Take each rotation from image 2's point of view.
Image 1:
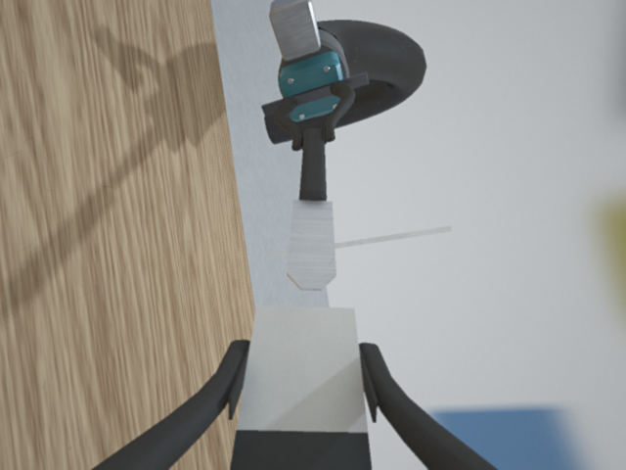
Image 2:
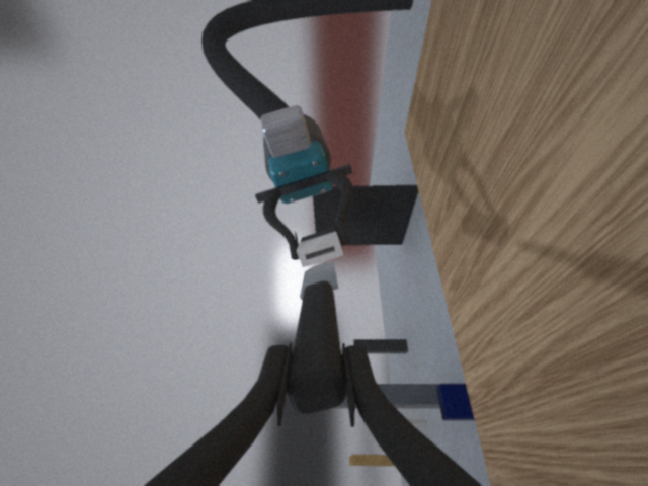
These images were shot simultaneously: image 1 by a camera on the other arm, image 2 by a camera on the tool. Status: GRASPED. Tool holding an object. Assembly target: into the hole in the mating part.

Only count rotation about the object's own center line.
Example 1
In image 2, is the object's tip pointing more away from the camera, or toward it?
away

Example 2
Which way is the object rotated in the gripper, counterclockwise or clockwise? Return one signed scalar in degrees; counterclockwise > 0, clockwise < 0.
+18

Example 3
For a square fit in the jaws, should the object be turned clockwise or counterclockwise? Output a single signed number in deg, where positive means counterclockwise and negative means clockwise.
-18
